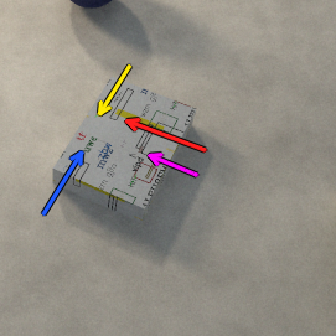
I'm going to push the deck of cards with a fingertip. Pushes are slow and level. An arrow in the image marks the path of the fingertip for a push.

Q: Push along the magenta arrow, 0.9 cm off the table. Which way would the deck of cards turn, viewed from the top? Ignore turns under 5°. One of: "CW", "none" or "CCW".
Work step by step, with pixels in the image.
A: The push goes from [196, 174] to [150, 155].
In the image, it goes mostly left.
The center of mass is at [125, 145].
The push's line passes through the center of mass.
Pushing left, through the center of mass, slides it with almost no turn.
Answer: none
